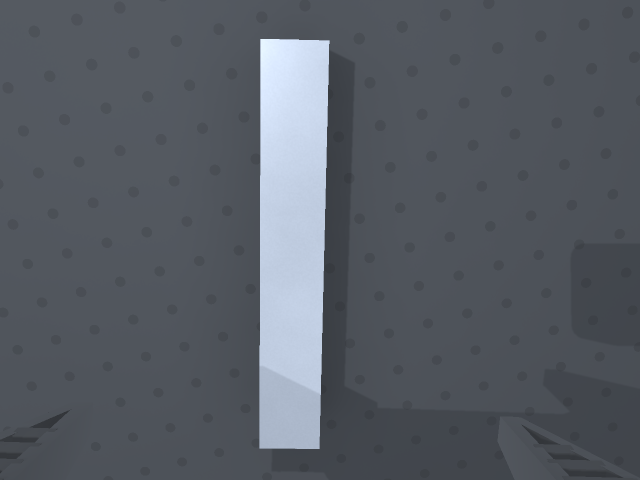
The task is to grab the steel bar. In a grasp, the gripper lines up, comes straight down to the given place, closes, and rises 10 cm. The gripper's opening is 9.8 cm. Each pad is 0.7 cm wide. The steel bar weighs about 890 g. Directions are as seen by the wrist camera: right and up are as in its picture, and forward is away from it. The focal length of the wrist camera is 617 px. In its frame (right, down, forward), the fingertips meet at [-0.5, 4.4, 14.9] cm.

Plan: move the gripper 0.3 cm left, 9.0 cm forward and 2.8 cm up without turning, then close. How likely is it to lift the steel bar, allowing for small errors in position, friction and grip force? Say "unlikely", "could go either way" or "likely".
could go either way
